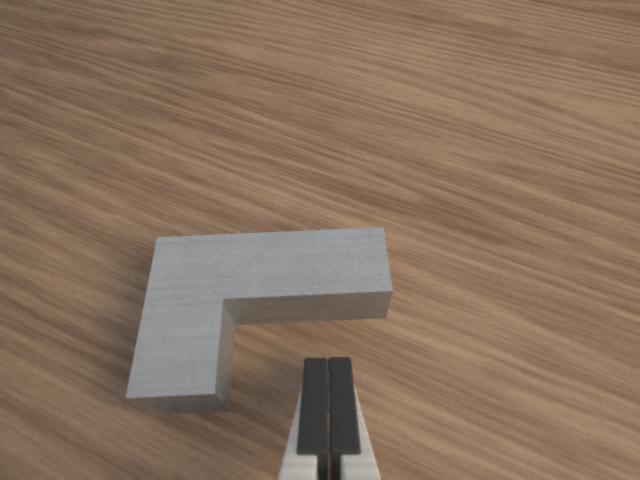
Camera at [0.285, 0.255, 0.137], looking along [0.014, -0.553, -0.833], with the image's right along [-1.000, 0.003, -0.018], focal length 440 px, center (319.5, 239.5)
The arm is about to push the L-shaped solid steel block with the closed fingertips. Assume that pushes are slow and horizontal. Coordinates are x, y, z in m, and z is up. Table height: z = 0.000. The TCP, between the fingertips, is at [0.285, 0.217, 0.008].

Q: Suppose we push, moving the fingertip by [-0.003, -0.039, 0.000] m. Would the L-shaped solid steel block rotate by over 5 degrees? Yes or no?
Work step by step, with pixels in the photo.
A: The push goes from [327, 375] to [334, 260].
In the photo, it goes mostly up.
The center of mass is at [251, 298].
The push's line passes right of the center of mass.
Pushing up, right of the center of mass, turns it counterclockwise.
Answer: Yes

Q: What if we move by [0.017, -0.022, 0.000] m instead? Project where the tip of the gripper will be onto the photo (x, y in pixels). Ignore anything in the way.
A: [273, 305]

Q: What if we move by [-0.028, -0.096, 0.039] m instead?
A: [406, 54]

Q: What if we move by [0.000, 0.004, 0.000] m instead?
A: [328, 388]
